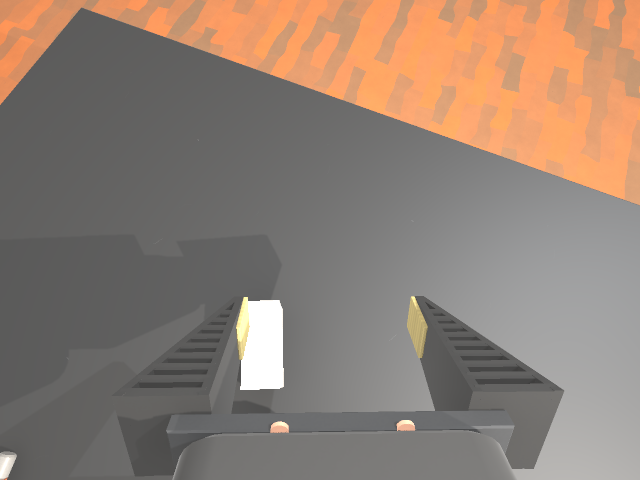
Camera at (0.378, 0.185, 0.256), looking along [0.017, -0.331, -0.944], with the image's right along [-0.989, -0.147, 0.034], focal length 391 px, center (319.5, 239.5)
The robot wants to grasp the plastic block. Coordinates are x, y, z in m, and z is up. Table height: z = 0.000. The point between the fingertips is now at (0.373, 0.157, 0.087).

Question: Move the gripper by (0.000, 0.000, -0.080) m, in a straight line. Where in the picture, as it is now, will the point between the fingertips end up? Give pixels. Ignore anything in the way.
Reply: (322, 331)

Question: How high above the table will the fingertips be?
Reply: 0.006 m

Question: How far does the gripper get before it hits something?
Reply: About 0.049 m
